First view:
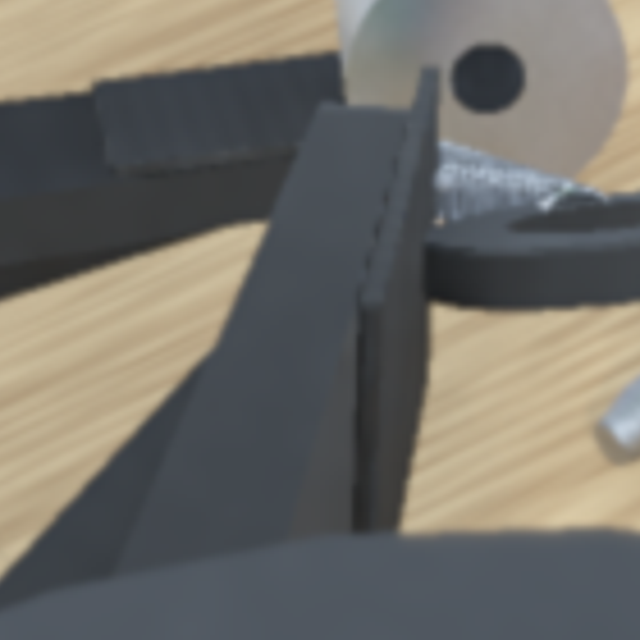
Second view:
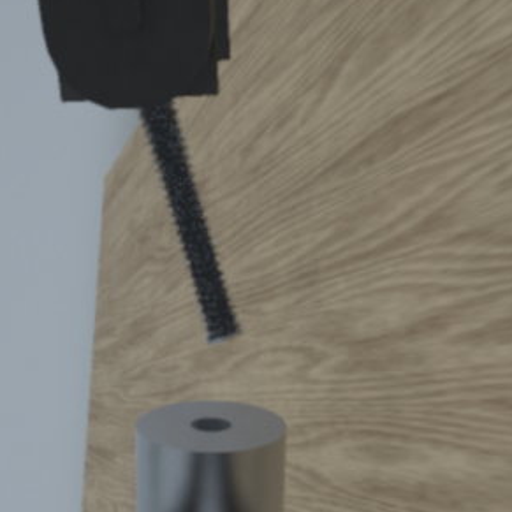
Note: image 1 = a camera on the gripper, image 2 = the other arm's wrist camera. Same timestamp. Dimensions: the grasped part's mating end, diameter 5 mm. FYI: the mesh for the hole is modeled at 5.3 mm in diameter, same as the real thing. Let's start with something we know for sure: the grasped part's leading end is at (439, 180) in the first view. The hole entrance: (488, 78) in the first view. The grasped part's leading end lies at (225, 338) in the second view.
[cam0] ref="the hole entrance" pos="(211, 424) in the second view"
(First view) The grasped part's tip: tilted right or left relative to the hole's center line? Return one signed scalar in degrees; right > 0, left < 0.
-12.4
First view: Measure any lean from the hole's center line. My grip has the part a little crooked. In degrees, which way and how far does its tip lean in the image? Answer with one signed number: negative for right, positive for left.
12.4°
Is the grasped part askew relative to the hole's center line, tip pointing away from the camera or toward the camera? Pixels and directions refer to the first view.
Away
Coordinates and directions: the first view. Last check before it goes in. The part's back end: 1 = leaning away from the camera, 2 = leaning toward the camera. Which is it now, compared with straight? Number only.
2
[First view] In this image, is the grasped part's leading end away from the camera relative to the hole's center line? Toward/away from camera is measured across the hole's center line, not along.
Yes
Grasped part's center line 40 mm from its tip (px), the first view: (620, 248)
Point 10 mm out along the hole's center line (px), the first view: (502, 135)
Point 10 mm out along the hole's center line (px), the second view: (211, 349)
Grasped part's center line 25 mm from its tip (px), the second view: (164, 134)
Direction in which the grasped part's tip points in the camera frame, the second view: [0.29, 0.95, 0.13]
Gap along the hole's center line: 12.5 mm
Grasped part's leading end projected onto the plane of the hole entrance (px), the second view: (224, 436)
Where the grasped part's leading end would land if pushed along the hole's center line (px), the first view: (426, 106)
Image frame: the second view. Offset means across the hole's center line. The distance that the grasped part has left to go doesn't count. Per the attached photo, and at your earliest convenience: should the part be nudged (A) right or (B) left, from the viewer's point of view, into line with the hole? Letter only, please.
B
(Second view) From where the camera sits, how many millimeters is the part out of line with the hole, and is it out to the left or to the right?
1.6 mm, to the right
